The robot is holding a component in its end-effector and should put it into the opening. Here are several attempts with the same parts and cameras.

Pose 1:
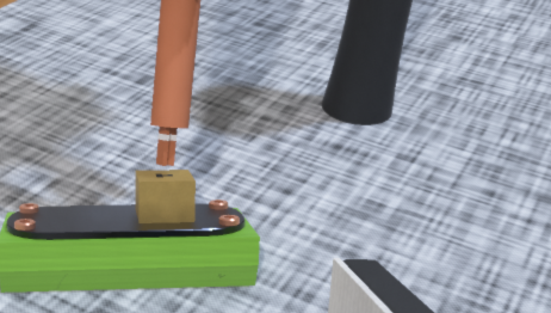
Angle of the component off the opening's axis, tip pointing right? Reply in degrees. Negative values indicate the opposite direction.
-4.7
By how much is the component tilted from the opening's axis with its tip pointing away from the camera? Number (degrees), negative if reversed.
-5.6

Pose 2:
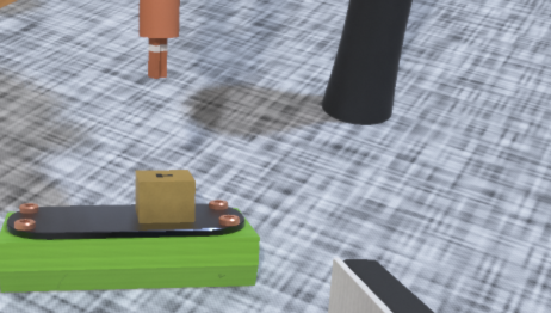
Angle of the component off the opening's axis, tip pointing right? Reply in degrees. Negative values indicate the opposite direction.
-0.5
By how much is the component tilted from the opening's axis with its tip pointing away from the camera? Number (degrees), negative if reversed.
+3.5

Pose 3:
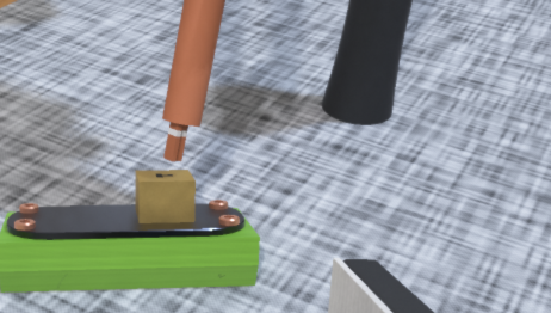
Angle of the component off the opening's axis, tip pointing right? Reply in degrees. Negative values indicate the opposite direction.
-10.2
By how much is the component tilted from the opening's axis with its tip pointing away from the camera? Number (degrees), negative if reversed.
-1.4

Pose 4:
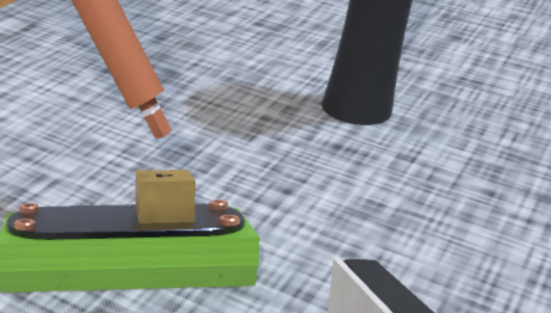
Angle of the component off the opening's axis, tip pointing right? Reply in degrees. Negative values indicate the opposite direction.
+28.3

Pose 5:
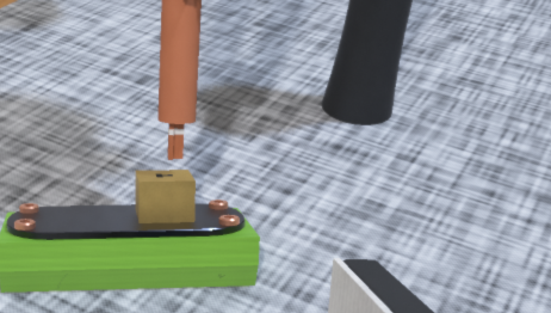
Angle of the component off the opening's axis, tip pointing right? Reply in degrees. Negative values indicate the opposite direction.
-1.6
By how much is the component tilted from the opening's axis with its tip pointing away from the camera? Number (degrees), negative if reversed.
+2.2

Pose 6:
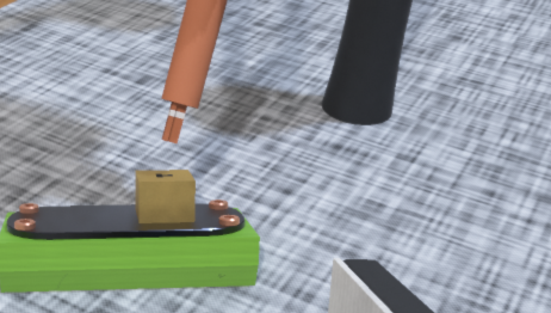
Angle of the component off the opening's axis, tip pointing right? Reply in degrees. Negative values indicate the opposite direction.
-14.6
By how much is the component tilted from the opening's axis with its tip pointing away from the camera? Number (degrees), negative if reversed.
-7.7

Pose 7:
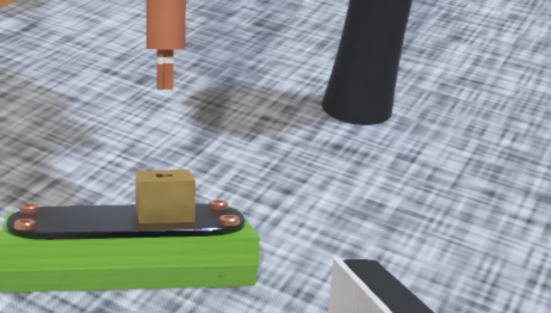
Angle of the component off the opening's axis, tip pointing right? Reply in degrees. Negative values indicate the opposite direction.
0.0
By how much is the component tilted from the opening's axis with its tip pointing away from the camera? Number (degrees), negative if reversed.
0.0

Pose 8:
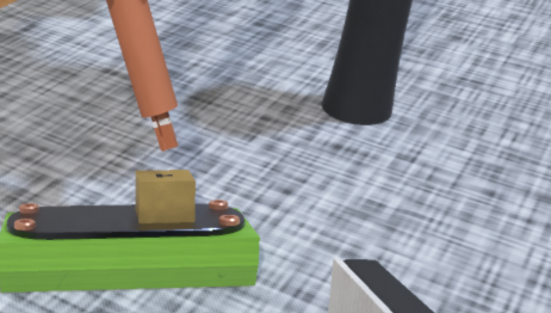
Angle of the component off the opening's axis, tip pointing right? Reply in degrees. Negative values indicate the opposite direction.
+17.1
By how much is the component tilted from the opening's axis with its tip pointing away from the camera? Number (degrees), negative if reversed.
+0.8
